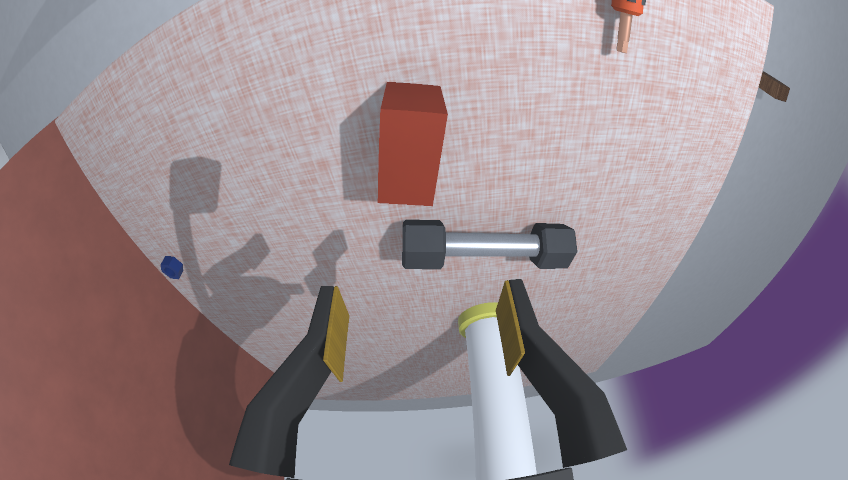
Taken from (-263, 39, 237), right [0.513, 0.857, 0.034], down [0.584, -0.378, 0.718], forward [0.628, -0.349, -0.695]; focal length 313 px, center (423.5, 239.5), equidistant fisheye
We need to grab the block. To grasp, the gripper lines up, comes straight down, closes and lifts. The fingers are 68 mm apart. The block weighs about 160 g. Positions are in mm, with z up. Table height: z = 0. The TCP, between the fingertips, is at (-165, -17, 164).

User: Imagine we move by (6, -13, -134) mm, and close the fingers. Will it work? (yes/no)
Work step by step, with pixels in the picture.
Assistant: Open fingertips: (362, 161) and (450, 158)
Their height above the table: 30 mm
Way in: clear.
The fingers overlap it by 28 mm from their tips.
Width at the pads: 43 mm
Once gripped, the pads press on it head-on.
Weight: about 160 g
Center of mass: (409, 142), 14 mm horizontally from the middle of where it's gripped
The pads can hold that.
Answer: yes
